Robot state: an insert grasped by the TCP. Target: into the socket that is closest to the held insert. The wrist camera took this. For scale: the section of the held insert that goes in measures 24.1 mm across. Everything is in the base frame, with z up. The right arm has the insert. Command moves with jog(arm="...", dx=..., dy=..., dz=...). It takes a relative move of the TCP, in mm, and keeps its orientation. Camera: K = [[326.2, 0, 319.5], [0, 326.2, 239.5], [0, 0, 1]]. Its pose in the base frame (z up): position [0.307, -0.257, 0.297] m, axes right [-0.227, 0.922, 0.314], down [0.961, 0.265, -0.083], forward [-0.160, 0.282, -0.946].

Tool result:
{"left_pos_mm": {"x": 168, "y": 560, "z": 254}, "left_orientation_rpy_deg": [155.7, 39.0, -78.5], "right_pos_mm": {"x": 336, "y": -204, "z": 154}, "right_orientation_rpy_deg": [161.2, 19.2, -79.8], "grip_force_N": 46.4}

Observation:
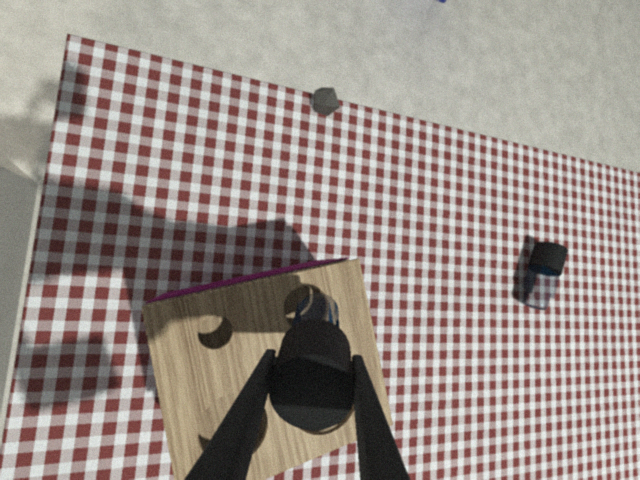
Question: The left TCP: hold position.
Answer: jog(arm="left", dx=0, dy=0, dz=0)
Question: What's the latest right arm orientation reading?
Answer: [161.2, 19.2, -79.8]
